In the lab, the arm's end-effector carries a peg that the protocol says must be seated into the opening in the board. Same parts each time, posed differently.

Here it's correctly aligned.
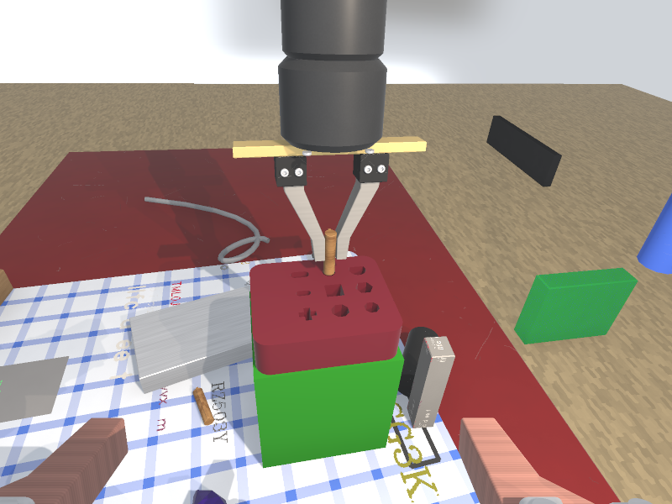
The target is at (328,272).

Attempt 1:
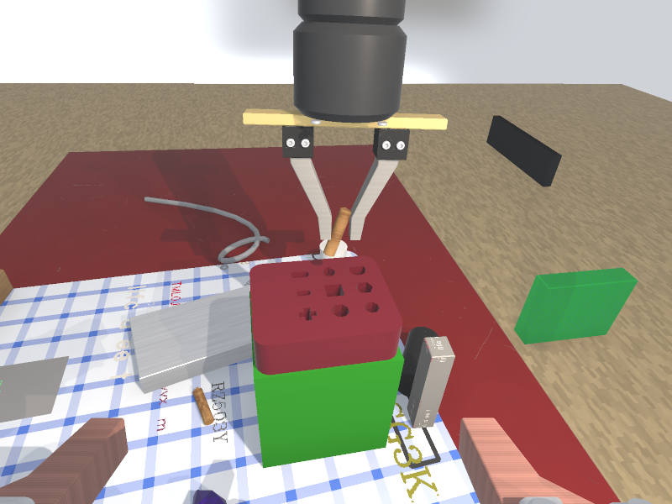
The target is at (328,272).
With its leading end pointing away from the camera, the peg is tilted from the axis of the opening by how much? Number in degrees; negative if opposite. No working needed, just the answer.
-14
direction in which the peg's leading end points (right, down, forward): [-0.35, 0.87, 0.35]

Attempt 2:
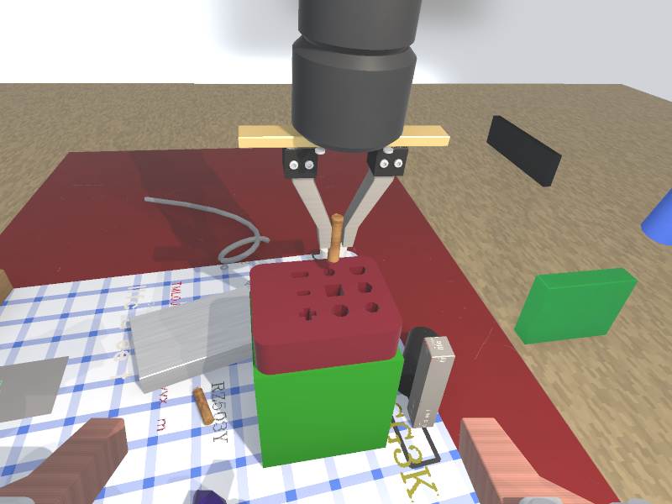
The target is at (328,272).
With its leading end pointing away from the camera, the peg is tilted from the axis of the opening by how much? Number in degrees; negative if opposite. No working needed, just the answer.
-2
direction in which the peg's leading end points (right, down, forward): [-0.09, 0.83, 0.55]

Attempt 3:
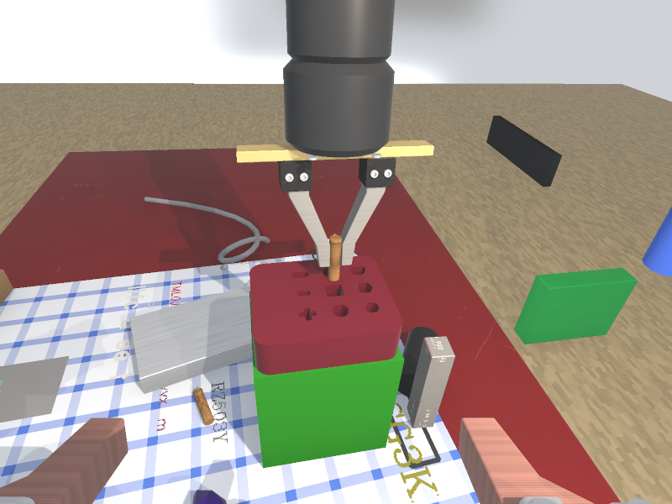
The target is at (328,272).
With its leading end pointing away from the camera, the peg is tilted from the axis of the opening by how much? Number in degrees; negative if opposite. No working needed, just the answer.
0
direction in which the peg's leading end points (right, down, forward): [-0.04, 0.82, 0.57]

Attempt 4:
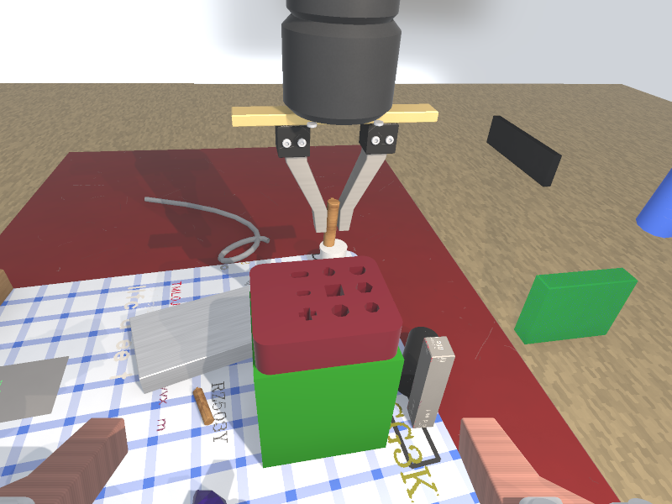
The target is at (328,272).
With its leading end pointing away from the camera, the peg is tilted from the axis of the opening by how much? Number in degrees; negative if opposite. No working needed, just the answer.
-1
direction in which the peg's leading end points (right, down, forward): [-0.11, 0.82, 0.56]

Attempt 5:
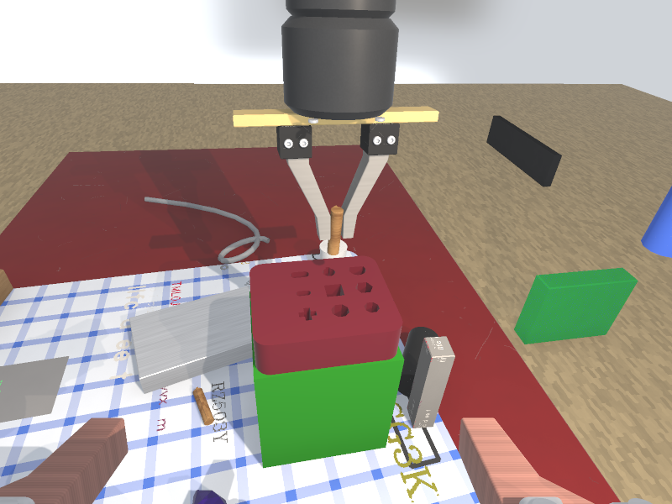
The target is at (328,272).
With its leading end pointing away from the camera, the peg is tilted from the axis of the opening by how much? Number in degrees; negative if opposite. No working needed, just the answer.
0
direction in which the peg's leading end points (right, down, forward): [-0.08, 0.81, 0.58]

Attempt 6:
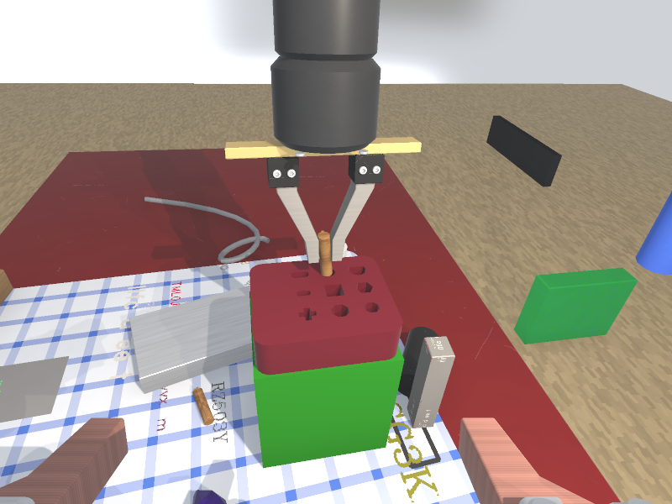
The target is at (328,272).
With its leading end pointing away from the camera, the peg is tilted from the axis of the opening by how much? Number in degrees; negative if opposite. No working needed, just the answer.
3
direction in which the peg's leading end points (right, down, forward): [0.05, 0.78, 0.62]

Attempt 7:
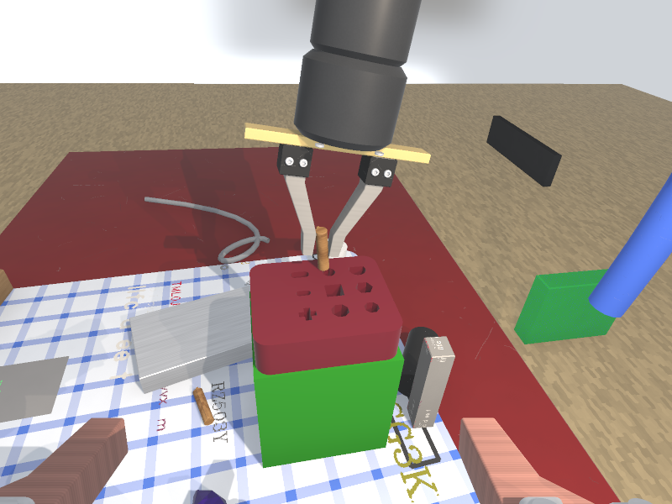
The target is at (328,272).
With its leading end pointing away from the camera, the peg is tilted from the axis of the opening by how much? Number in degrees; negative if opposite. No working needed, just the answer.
4
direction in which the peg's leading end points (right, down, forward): [0.03, 0.77, 0.64]
